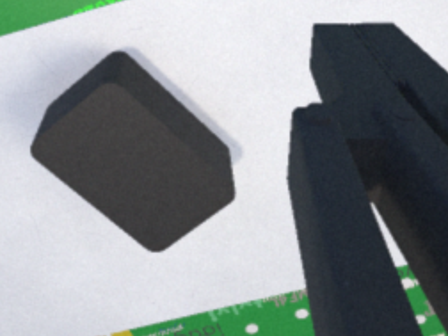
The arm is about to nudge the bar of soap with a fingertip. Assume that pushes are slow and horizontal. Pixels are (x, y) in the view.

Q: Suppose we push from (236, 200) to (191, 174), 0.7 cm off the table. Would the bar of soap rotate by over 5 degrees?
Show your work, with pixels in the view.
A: In the view, it goes mostly left.
The center of mass is at (137, 151). Projected to the push's height, it's at (138, 142).
The push's line passes through the center of mass.
Pushing left, through the center of mass, slides it with almost no turn.
Answer: No
